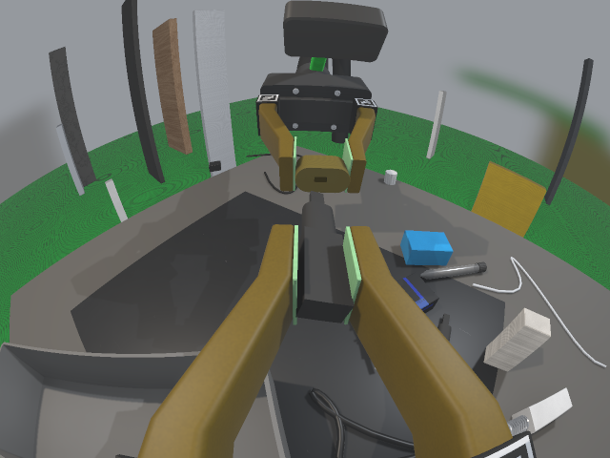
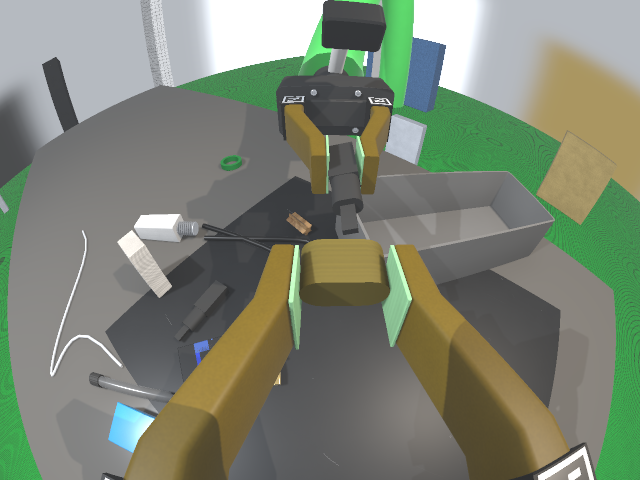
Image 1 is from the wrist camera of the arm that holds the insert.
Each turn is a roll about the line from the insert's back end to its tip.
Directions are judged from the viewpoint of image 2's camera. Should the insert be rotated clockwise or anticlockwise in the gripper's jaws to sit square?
clockwise
